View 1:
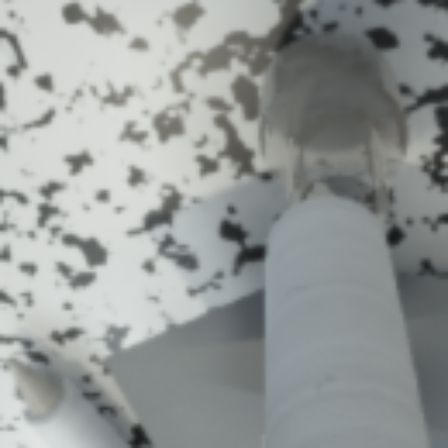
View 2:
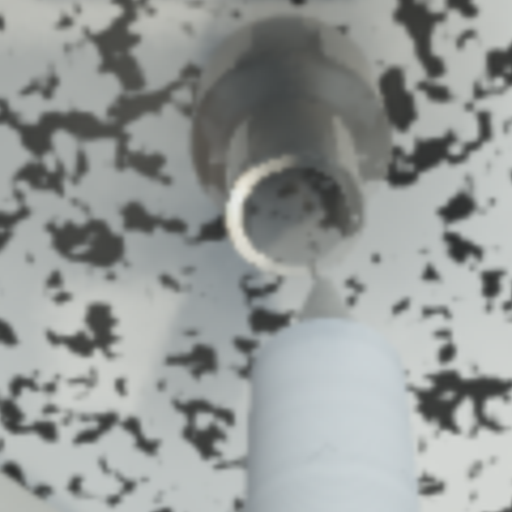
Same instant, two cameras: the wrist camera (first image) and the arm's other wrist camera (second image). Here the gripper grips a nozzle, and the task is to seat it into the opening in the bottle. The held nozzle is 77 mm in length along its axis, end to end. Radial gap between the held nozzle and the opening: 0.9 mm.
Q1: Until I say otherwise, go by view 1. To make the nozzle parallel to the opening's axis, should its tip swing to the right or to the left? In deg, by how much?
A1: 2° right
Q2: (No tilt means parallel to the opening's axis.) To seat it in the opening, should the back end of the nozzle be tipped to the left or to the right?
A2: left
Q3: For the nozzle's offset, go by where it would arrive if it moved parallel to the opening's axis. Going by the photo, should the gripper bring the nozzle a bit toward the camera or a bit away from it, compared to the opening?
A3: A bit away from the camera, 7.2 mm.
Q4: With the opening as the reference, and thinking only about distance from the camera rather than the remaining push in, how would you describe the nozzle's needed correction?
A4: Further from the camera
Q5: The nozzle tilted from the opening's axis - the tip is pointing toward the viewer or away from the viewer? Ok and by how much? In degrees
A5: 5° away
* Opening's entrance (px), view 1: [339, 208]
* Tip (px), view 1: [320, 188]
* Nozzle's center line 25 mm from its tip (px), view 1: [329, 277]
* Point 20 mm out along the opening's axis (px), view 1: [345, 285]
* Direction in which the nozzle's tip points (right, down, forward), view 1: [-0.01, -0.53, 0.85]
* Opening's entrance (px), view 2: [295, 216]
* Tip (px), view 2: [323, 284]
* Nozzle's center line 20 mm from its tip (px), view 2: [327, 392]
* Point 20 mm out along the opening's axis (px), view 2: [300, 299]
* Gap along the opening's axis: 4.5 mm
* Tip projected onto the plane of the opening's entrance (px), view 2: [321, 266]
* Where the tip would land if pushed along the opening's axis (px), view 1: [319, 173]
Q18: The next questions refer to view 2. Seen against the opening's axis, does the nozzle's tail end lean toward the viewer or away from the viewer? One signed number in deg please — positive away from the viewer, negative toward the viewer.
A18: 5
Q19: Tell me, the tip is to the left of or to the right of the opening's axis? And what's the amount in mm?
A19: 2.8 mm right
